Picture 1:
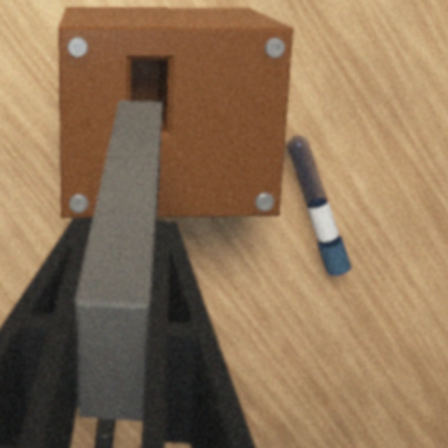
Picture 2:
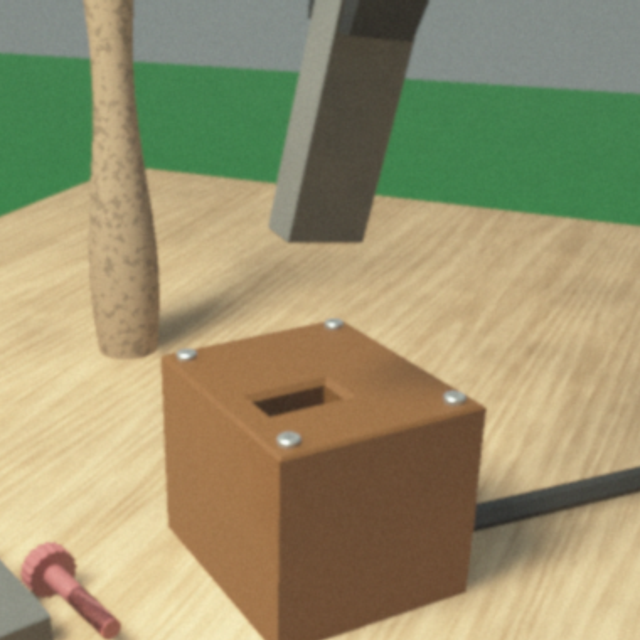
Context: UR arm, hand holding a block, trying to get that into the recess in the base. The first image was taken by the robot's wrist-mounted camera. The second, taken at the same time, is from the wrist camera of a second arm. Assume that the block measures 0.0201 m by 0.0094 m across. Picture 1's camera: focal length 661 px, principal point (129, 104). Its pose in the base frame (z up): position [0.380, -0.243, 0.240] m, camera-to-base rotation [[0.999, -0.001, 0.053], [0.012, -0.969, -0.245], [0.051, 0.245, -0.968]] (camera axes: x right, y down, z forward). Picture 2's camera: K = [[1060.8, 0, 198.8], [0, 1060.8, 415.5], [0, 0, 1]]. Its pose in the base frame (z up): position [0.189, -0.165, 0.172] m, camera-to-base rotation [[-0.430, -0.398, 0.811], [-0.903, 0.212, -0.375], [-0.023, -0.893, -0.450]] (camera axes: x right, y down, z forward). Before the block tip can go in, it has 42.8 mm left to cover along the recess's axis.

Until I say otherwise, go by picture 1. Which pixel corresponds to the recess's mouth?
(149, 97)
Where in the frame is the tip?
(139, 142)
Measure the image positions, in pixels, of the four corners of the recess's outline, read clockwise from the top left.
(131, 60), (169, 60), (167, 133), (130, 133)
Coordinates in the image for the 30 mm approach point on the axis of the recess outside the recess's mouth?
(159, 126)
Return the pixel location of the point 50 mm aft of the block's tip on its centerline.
(122, 284)
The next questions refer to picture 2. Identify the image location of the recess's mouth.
(299, 396)
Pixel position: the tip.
(315, 236)
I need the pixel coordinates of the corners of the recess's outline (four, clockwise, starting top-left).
(251, 396), (324, 379), (347, 395), (272, 413)
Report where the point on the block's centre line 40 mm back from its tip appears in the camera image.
(356, 56)
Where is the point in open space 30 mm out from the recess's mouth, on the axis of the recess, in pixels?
(301, 282)
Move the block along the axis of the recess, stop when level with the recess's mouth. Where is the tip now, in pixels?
(310, 404)
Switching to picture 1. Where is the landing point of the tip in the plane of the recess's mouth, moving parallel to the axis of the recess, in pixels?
(129, 97)
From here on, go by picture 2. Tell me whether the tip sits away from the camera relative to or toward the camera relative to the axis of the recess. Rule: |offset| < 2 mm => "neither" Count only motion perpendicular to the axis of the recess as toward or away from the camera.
toward
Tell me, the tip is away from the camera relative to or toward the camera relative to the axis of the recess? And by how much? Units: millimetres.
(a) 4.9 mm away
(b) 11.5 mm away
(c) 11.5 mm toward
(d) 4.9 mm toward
d
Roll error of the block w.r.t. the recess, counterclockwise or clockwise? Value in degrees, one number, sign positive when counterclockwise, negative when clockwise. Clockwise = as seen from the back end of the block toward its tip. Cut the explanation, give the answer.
0
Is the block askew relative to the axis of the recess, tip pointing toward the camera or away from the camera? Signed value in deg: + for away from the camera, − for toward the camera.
1
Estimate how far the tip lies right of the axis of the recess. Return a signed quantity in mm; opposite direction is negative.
2.9
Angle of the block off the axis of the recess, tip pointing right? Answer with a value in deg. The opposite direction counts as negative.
-11
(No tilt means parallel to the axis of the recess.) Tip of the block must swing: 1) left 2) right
2
